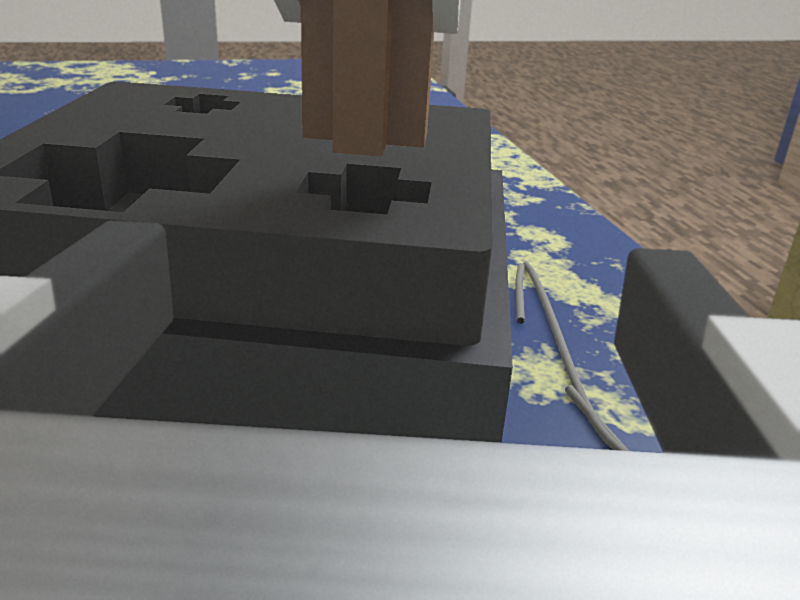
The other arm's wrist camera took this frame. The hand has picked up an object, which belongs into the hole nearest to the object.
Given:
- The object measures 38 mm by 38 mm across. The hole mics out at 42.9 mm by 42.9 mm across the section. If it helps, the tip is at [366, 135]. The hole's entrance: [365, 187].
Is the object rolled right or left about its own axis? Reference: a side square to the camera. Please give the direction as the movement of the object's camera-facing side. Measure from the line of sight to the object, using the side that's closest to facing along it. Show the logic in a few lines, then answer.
Across its tip, its midline runs from [307, 130] to [425, 140]
Square to the camera, that would run from [306, 133] to [425, 138]
So it's rolled about 8° left
Final answer: left

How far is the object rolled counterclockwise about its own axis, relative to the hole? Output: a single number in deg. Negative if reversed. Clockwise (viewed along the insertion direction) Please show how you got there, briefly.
Across its tip, its midline runs from [307, 130] to [425, 140]
Matched to the hole, that would run from [307, 130] to [425, 140]
So it's rolled about 0°
Final answer: 0

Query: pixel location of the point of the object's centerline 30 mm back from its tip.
[368, 37]

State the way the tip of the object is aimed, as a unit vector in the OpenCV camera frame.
[-0.05, 0.87, 0.49]

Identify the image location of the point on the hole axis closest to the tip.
[366, 134]

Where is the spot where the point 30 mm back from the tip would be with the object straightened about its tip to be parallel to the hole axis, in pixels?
[368, 37]

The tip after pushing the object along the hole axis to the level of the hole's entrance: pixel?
[364, 189]
